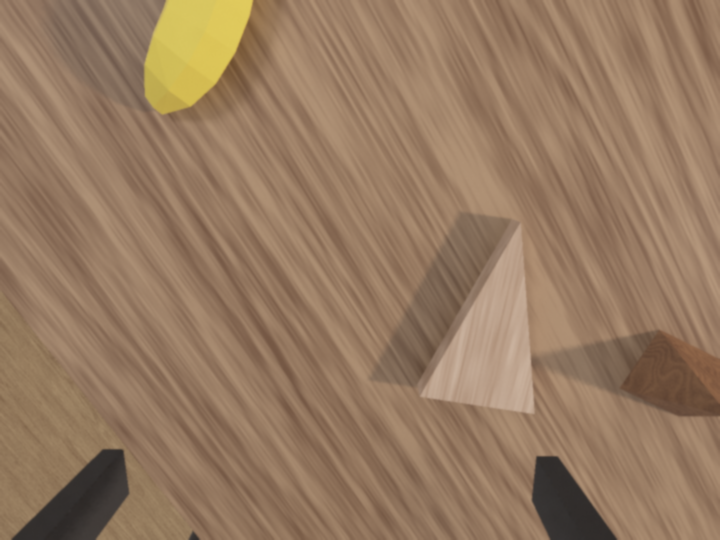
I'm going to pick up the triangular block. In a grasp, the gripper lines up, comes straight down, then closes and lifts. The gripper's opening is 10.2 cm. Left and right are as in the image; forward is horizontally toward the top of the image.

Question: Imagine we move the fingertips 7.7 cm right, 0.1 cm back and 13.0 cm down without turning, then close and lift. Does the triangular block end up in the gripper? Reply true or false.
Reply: true
